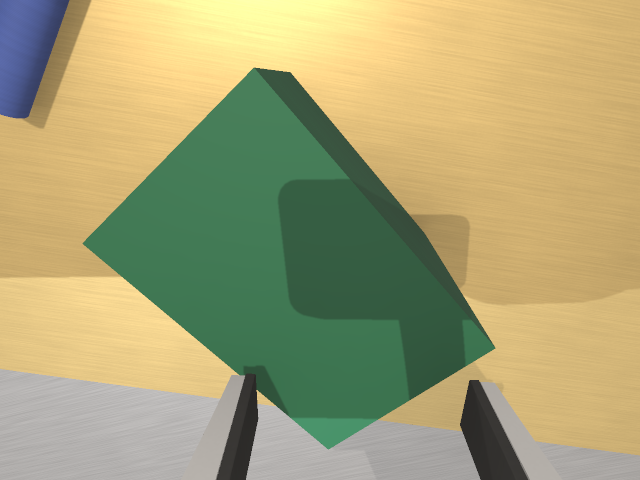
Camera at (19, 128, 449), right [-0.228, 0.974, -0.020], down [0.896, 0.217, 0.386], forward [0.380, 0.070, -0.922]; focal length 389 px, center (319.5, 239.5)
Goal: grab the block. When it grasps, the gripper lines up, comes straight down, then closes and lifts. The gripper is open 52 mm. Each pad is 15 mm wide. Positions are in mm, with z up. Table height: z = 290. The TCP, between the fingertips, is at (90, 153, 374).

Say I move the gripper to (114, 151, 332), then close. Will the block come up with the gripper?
No

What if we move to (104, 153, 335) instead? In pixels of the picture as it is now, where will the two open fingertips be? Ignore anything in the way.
(269, 342) and (413, 346)
